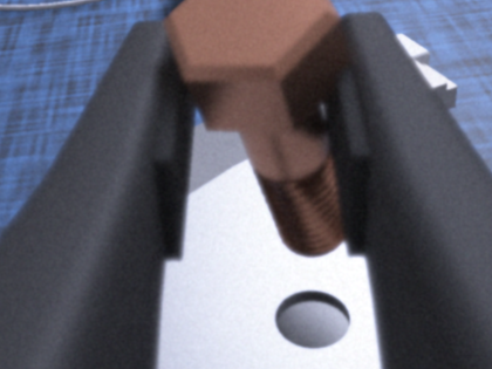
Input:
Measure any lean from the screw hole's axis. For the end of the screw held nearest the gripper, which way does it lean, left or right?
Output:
left
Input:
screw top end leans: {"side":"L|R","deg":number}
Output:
{"side":"L","deg":8.5}
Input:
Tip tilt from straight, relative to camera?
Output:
17.5° away from the camera.
